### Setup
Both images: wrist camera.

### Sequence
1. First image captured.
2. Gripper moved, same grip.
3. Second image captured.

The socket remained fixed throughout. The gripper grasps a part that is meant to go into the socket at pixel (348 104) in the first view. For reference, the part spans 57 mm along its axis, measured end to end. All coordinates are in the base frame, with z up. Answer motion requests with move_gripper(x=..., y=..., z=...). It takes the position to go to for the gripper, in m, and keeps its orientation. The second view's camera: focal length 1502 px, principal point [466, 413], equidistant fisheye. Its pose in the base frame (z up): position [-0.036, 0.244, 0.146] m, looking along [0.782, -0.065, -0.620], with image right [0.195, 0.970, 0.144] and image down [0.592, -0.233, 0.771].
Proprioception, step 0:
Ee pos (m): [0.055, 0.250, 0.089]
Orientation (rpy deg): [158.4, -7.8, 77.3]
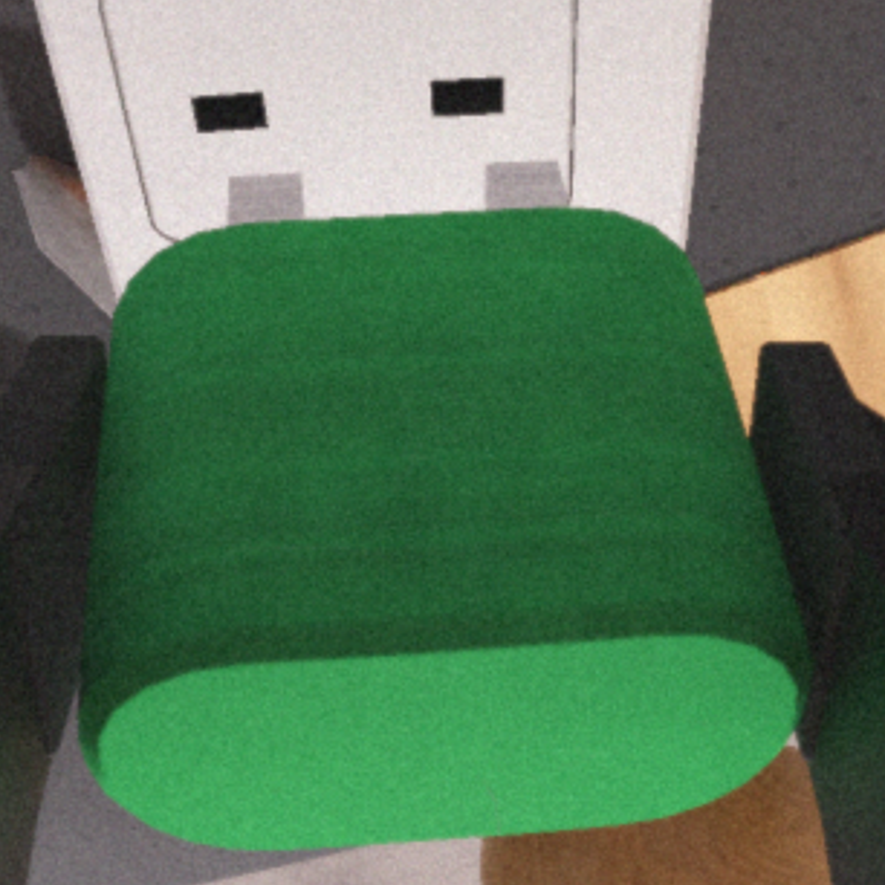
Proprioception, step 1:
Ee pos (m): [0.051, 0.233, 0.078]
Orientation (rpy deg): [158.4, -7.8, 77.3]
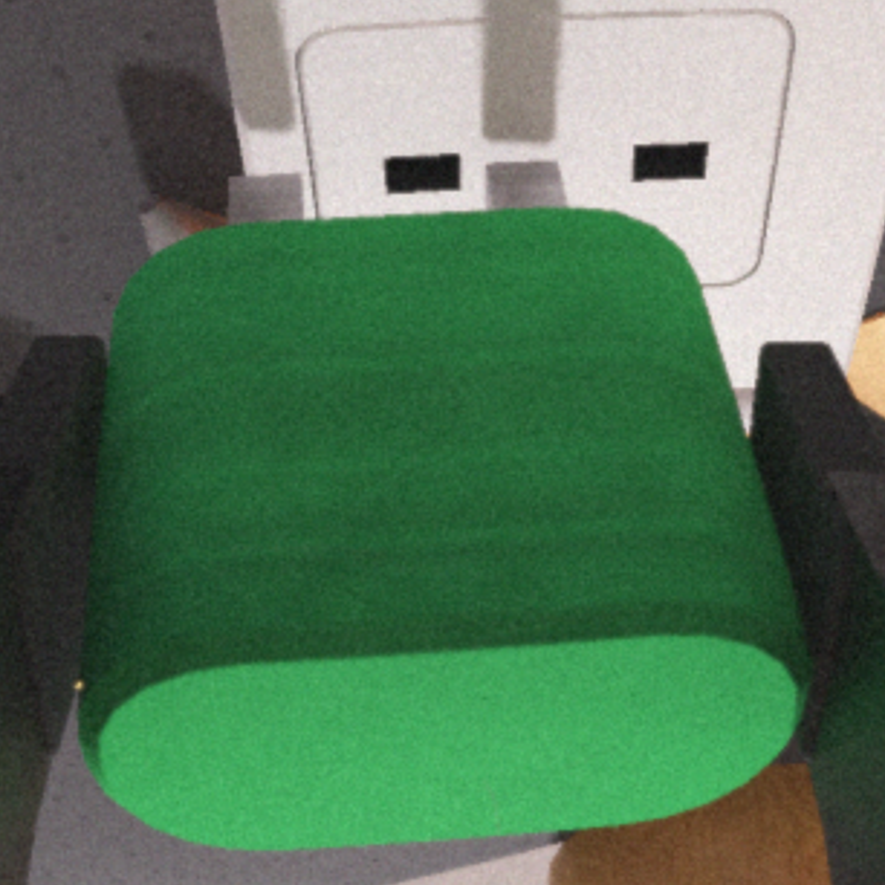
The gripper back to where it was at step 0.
move_gripper(x=0.055, y=0.250, z=0.089)
